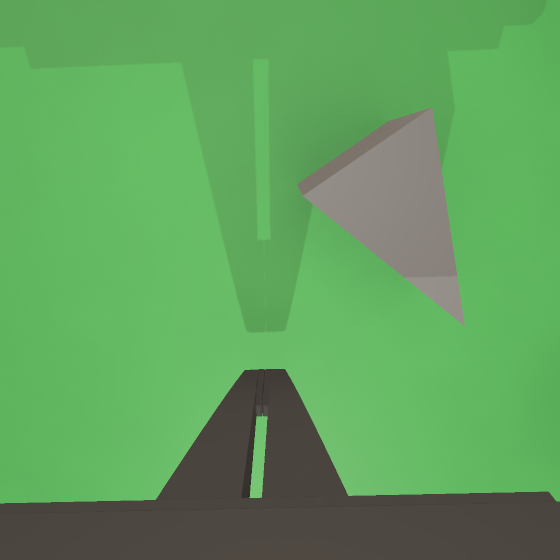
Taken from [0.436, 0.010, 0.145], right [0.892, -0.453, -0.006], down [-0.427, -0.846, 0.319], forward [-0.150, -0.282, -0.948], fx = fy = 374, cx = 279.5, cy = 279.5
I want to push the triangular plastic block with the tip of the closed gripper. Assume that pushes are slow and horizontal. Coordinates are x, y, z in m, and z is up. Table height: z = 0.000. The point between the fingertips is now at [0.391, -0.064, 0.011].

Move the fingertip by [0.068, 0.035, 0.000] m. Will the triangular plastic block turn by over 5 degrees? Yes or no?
Yes

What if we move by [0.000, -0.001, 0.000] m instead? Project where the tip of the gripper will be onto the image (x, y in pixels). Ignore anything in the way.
[266, 376]

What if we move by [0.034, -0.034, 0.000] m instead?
[373, 403]

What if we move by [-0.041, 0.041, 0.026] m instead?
[93, 369]
